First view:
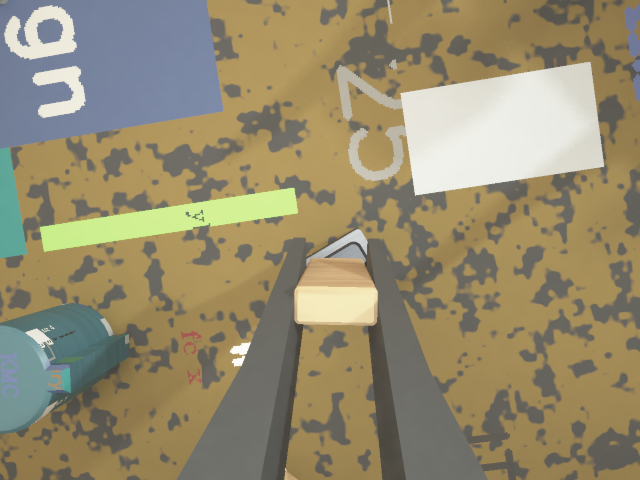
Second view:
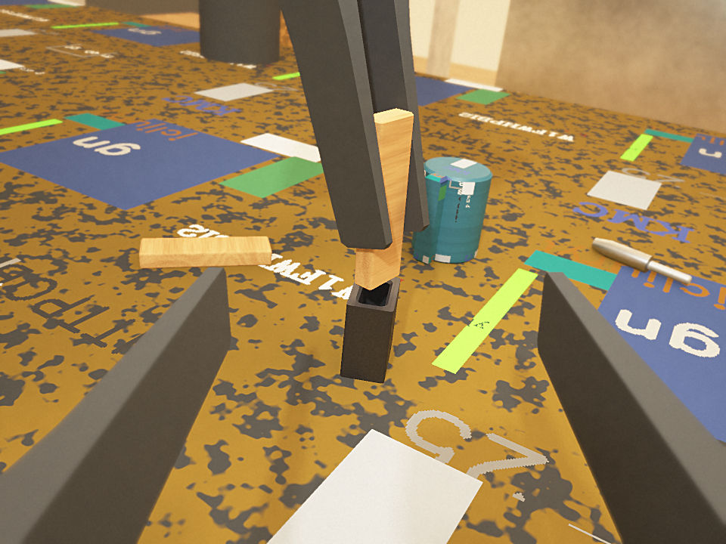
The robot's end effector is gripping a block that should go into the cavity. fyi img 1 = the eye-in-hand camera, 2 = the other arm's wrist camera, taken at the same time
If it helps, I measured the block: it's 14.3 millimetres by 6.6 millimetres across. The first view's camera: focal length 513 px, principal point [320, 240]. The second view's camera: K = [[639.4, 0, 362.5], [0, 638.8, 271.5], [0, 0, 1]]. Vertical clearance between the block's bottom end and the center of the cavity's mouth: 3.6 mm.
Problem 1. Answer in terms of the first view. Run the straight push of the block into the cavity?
Not yet. Turn the block 32° counterclockwise, as seen from its tail end. Then push it straight in.
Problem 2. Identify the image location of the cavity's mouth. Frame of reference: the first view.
[338, 269]
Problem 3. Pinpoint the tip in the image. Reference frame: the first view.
[336, 270]
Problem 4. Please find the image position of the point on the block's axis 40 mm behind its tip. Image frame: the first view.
[335, 296]
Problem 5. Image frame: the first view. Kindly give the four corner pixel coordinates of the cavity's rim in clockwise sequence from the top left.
[306, 271], [355, 242], [370, 267], [321, 295]
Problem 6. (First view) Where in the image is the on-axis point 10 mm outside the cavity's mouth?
[337, 273]
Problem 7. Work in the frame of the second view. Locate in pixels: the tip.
[377, 279]
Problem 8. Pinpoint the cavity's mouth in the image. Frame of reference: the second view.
[374, 290]
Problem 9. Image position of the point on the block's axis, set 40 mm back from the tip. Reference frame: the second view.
[386, 149]
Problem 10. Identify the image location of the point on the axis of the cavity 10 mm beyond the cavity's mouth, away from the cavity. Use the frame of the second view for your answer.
[378, 261]
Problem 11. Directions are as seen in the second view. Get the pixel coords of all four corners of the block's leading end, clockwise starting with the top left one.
[355, 284], [383, 269], [397, 275], [370, 290]
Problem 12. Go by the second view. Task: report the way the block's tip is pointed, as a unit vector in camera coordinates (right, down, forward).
[-0.05, 0.88, 0.47]
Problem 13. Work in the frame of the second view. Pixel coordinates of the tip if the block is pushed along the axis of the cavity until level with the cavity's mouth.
[375, 290]
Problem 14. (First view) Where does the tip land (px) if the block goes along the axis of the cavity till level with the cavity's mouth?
[336, 268]
